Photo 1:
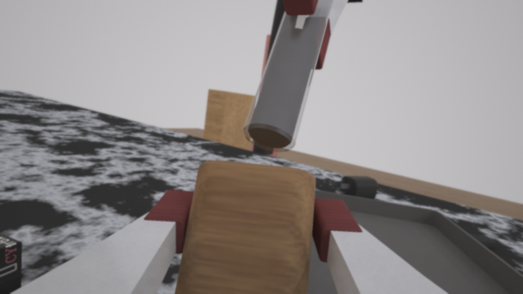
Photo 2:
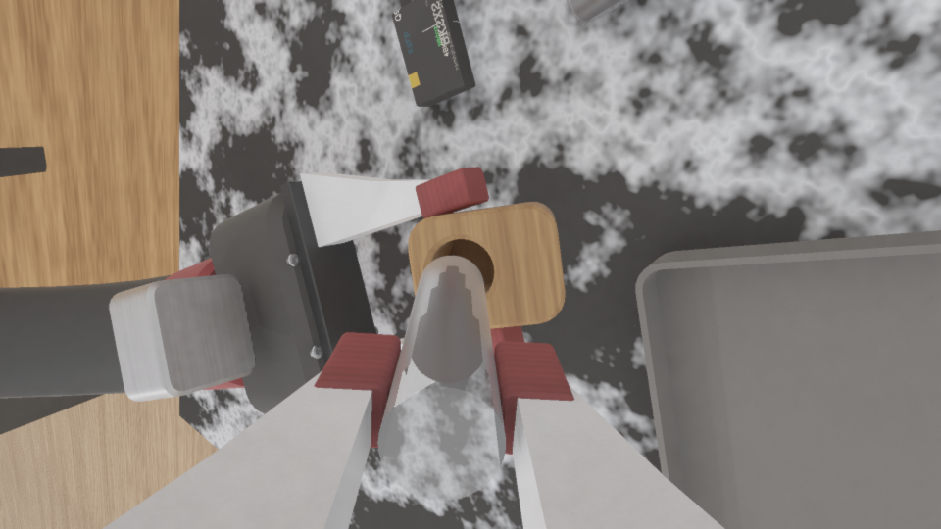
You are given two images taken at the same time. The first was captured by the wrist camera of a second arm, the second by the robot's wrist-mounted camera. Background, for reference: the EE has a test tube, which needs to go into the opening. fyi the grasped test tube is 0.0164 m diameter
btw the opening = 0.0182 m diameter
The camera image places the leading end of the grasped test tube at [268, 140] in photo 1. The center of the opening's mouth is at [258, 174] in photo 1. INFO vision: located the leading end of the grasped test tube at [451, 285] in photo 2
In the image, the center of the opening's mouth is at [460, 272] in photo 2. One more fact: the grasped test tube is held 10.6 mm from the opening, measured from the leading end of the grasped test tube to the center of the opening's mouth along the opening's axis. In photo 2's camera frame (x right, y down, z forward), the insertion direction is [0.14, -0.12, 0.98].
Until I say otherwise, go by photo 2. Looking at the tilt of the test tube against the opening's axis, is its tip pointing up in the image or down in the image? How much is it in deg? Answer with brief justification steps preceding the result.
Tip at [451, 285]
50 mm back along its center line: [446, 371]
If it were straight, that would be at [398, 334]
The difference has a component of 36.4 px down in the image
At about 5.85 px/mm, that's 36.4 / 5.85 = 6.2 mm
Its tail end leans asin(6.2 / 50) = 7° that way, so its tip points up in the image
So: Up, 7°

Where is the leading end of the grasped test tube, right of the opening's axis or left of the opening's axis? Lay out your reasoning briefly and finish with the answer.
Tip at [451, 285], opening at [460, 272]
Gap along the axis ≈ 10.6 mm
Pushed straight in, it lands at [458, 279]
Its miss has a component of 2.4 px left
Scale that way ≈ 3.61 px/mm
Offset = 2.4 / 3.61 = 0.7 mm
So: Left

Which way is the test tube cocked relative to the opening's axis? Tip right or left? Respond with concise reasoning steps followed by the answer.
Tip at [451, 285]
50 mm back along its center line: [446, 371]
If it were straight, that would be at [398, 334]
The difference has a component of 46.0 px right
At about 5.89 px/mm, that's 46.0 / 5.89 = 7.8 mm
Its tail end leans asin(7.8 / 50) = 9° that way, so its tip points left
So: Left

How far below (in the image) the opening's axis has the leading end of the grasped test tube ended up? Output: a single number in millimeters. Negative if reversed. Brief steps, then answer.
Tip at [451, 285], opening at [460, 272]
Gap along the axis ≈ 10.6 mm
Pushed straight in, it lands at [458, 279]
Its miss has a component of 7.1 px down in the image
Scale that way ≈ 3.61 px/mm
Offset = 7.1 / 3.61 = 2.0 mm
So: 2.0
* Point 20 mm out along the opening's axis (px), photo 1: [265, 113]
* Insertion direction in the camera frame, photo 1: [-0.12, 0.95, -0.29]
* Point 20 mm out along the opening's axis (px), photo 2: [447, 284]
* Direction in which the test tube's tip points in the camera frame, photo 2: [-0.02, -0.25, 0.97]
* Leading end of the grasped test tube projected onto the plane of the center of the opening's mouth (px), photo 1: [263, 174]
